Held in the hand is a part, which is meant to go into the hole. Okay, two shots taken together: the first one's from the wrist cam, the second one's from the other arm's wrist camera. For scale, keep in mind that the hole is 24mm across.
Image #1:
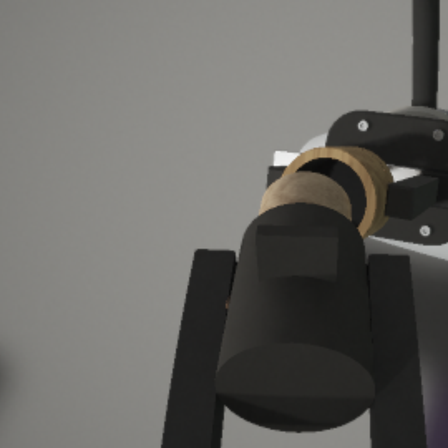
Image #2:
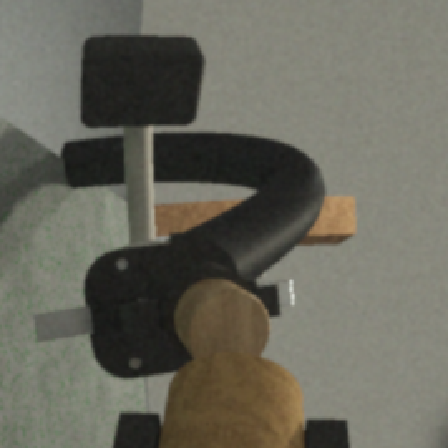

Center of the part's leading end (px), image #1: [306, 207]
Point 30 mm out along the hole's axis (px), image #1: [281, 212]
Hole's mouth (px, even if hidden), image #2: [235, 397]
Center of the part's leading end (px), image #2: [230, 333]
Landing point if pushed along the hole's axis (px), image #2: [225, 396]
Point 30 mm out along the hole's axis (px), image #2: [241, 308]
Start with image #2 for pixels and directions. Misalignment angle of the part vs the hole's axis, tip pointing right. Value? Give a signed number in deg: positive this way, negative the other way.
18
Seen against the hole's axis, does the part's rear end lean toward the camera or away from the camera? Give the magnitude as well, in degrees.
Away, 30°
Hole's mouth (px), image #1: [325, 200]
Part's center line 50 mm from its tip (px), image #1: [295, 376]
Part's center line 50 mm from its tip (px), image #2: [188, 294]
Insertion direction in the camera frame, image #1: [0.30, -0.09, 0.95]
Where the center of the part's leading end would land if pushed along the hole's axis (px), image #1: [332, 200]
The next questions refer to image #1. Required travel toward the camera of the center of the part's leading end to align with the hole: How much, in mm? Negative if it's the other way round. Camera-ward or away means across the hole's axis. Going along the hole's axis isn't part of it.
-2.1
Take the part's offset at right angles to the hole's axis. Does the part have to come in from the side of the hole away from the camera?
No
